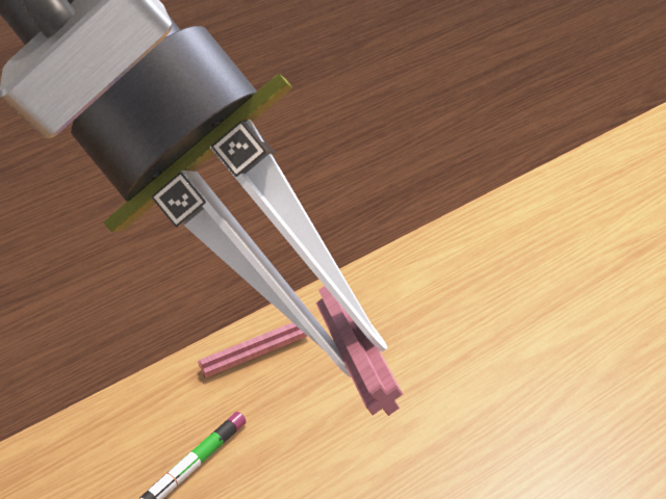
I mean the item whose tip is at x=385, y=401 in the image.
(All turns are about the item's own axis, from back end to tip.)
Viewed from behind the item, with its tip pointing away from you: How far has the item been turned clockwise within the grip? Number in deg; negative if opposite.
-4.8
